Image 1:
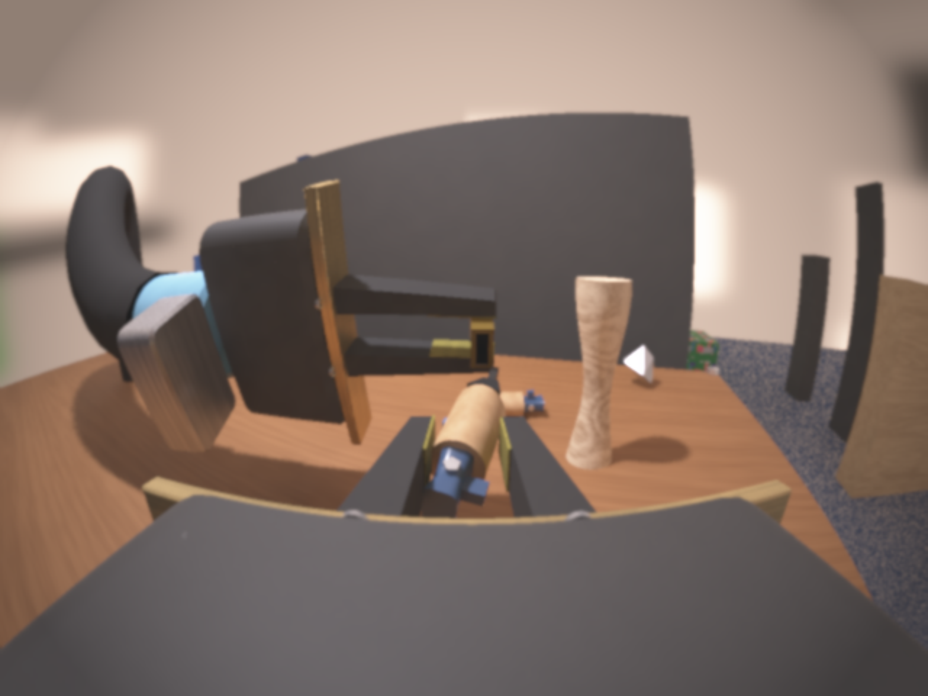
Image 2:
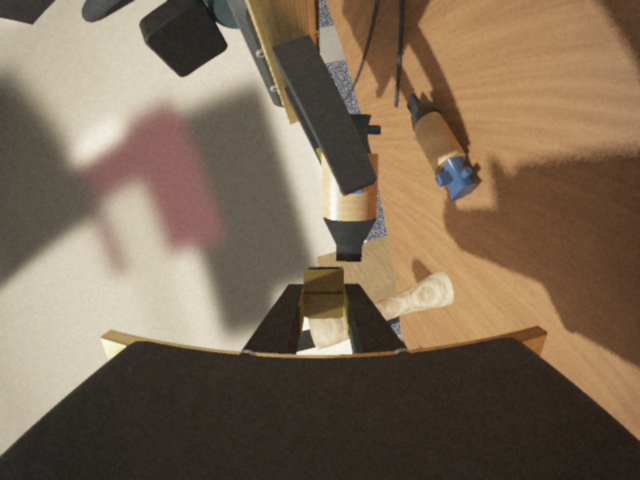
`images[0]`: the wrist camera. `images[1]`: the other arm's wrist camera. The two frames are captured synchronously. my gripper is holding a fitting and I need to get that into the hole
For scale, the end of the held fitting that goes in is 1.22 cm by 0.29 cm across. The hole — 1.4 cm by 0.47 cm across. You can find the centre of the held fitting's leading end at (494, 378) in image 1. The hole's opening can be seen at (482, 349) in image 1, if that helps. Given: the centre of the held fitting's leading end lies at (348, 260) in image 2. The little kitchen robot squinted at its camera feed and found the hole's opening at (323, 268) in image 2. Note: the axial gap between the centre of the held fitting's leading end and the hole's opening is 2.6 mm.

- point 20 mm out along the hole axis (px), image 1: (484, 378)
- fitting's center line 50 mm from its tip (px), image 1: (457, 467)
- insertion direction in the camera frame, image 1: [0.00, -0.51, 0.86]
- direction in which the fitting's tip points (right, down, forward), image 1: [0.28, -0.48, 0.83]
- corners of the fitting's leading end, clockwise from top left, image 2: (336, 259), (360, 259), (360, 262), (336, 261)
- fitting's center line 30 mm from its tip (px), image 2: (349, 199)
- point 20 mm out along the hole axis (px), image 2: (323, 224)
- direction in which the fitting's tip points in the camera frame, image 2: [0.02, 0.94, 0.35]
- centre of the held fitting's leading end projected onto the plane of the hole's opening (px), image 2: (348, 265)
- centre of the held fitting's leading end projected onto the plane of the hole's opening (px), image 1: (493, 374)
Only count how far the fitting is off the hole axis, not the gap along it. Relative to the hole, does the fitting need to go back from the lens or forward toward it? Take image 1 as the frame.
Forward toward the lens, 12.7 mm.
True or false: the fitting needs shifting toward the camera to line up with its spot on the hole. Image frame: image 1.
True
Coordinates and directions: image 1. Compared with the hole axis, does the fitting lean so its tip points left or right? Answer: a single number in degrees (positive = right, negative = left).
16
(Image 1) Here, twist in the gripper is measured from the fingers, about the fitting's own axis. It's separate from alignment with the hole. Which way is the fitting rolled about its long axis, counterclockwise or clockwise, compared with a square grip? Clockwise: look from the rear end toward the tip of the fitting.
clockwise
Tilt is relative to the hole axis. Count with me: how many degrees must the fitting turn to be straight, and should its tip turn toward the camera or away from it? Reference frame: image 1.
2 degrees, toward the camera.
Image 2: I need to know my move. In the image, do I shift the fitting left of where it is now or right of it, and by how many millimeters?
Left of it, 11.9 mm
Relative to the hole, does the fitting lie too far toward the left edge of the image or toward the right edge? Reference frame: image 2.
It lies too far toward the right edge.
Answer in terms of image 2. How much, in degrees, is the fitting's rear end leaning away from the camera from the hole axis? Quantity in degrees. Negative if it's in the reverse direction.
-16
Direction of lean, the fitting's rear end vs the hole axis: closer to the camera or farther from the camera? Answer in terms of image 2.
closer
